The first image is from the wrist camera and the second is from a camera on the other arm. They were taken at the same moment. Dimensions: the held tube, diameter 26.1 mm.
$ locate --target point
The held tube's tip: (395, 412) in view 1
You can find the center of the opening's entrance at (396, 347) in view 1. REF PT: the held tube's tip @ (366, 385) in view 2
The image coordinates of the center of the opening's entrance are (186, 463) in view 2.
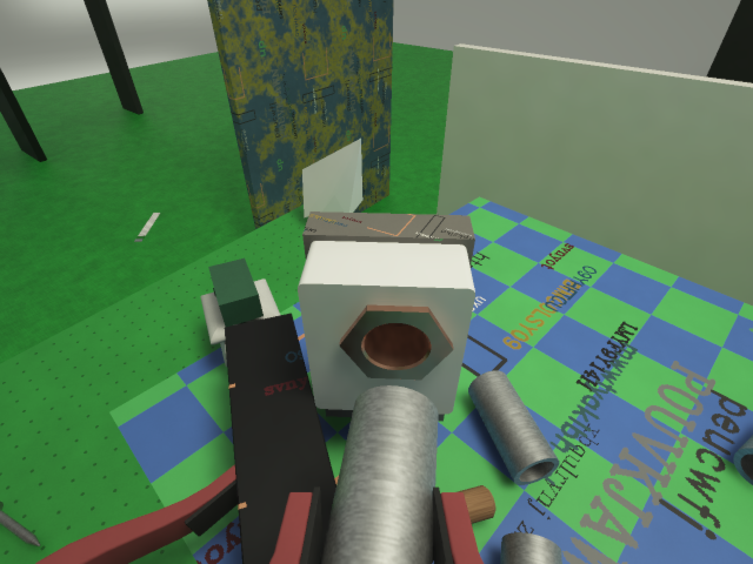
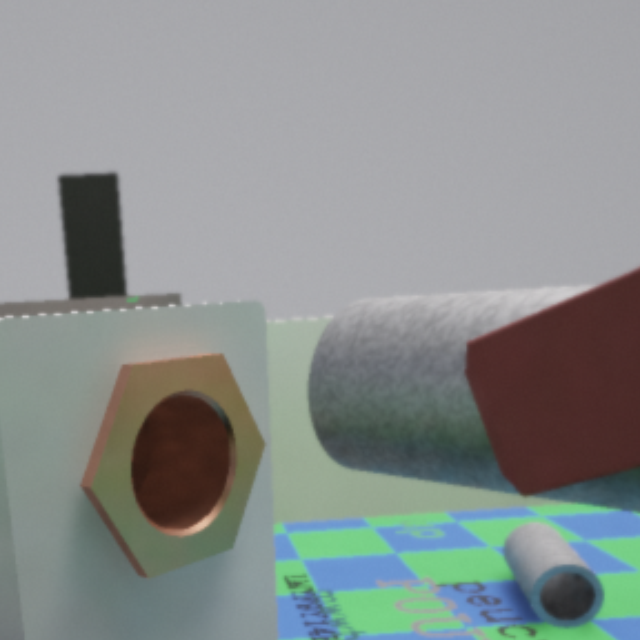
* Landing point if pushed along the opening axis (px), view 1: (397, 319)
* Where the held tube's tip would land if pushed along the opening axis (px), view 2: (181, 379)
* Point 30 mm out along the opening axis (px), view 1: (395, 411)
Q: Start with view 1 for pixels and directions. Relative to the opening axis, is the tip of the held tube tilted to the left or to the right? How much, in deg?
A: 5.5° right
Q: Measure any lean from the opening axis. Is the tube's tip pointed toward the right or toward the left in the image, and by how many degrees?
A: Toward the right, 5.5°
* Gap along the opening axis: 41 mm
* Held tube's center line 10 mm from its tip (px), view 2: (422, 388)
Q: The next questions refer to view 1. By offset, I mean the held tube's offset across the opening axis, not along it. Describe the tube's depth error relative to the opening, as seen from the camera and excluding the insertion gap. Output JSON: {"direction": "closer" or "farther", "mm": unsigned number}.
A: {"direction": "closer", "mm": 16}
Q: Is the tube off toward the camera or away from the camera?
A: toward the camera
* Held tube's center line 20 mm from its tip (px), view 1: (387, 475)
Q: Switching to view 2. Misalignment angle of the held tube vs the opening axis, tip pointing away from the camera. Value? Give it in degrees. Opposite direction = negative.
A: 5.4
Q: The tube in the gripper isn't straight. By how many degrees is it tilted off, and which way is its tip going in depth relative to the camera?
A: 5.4°, tip away from the camera
